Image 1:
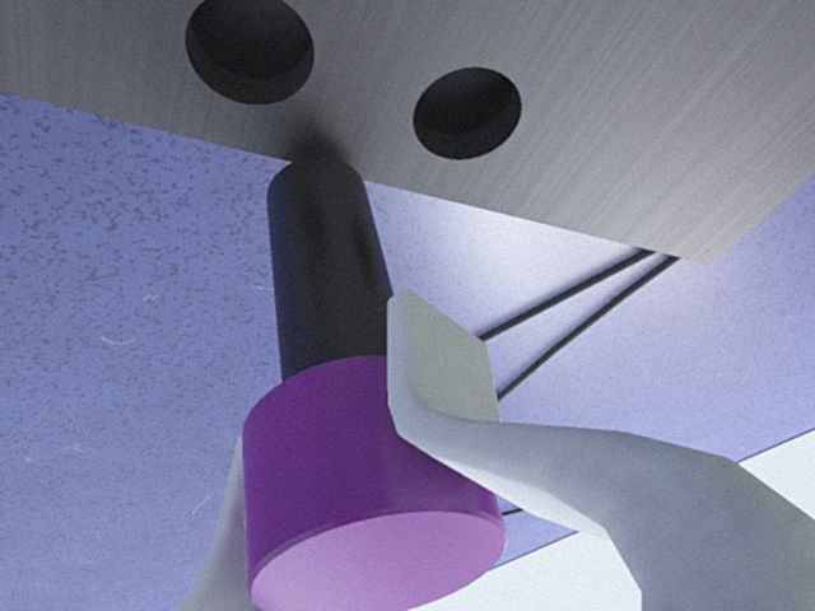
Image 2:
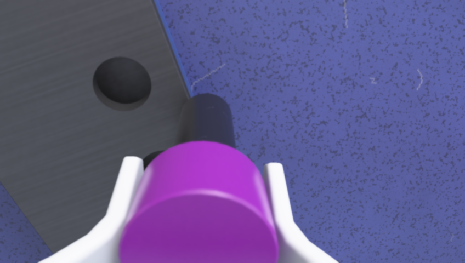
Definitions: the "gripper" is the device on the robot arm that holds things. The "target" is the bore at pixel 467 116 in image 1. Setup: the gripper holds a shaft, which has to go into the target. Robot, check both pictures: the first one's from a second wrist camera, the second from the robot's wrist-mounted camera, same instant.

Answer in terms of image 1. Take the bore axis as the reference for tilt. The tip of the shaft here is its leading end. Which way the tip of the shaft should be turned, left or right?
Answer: It should be turned to the right.
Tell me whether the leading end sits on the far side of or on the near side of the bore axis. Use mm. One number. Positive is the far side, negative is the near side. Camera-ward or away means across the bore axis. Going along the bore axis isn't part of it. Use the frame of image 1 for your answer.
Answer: 10.5
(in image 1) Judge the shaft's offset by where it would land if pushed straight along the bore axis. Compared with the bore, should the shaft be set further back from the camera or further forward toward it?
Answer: Further forward
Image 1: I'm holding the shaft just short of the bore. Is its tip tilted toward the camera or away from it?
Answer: Away from the camera.
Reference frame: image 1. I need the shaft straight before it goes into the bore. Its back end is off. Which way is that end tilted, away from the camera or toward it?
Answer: Toward the camera.
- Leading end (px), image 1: (317, 199)
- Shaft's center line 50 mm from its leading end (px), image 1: (358, 437)
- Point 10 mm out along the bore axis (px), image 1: (477, 155)
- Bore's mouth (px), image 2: (122, 84)
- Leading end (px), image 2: (206, 117)
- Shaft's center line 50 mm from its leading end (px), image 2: (202, 202)
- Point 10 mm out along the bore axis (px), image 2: (119, 94)
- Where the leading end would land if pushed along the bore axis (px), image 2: (205, 113)
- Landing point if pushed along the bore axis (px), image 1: (316, 185)
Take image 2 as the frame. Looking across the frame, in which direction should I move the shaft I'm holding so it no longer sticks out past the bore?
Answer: To the left.
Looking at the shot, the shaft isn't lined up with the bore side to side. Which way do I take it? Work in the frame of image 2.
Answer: Left
